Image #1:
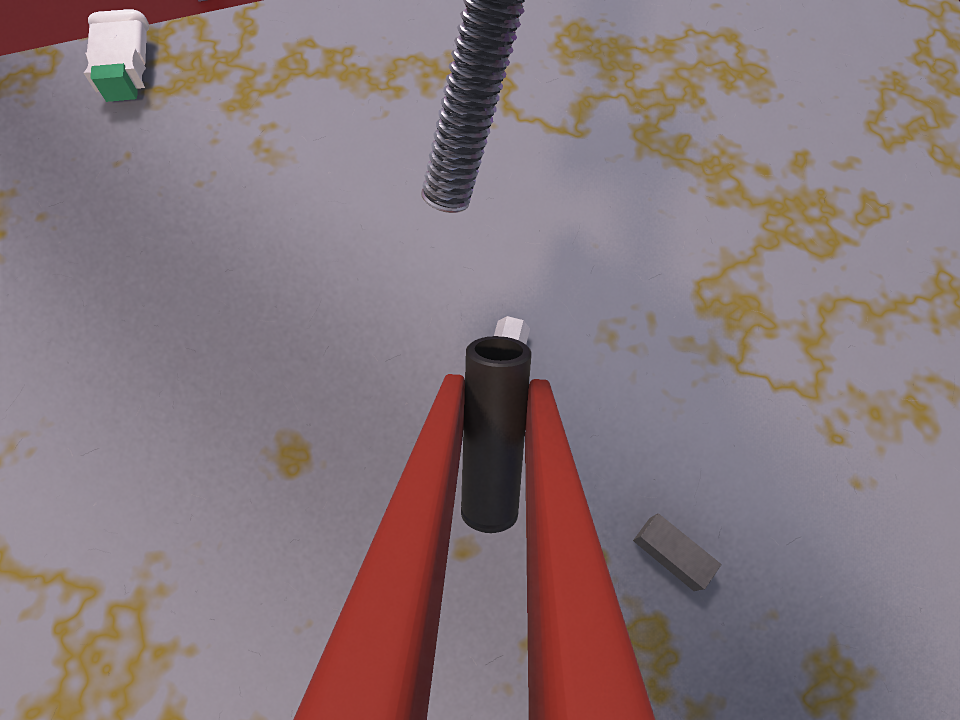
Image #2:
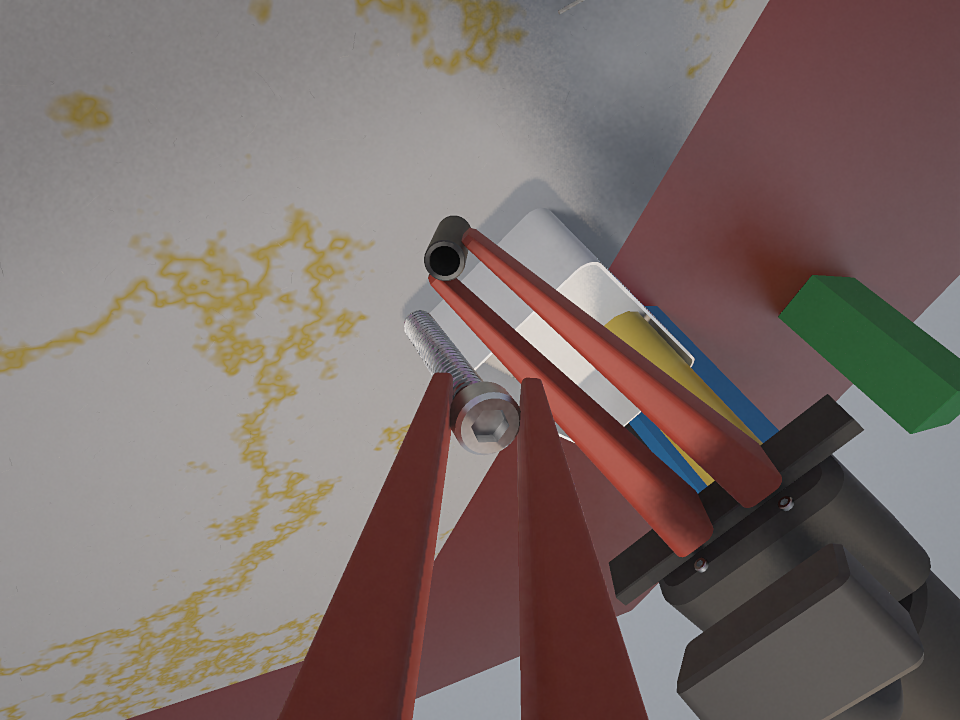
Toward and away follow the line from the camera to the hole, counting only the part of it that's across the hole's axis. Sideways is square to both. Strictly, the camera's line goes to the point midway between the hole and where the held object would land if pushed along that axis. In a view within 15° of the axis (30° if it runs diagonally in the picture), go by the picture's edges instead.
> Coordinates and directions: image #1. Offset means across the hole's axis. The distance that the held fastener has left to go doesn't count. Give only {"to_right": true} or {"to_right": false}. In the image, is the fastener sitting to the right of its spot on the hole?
{"to_right": false}
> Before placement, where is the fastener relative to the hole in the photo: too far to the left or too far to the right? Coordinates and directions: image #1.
It's too far to the left.
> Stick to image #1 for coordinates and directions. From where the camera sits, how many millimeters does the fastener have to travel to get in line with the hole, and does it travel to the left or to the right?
10 mm, to the right
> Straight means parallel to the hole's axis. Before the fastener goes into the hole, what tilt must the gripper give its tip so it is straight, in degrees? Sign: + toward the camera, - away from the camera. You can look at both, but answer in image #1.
+16°
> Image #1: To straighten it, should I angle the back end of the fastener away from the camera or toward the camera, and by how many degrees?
Away from the camera, 16 degrees
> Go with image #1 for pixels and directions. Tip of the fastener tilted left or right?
Left
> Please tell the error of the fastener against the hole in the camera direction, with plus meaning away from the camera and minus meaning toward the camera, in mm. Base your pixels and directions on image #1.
-3 mm
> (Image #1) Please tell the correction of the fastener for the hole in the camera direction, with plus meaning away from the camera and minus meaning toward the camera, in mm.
+3 mm
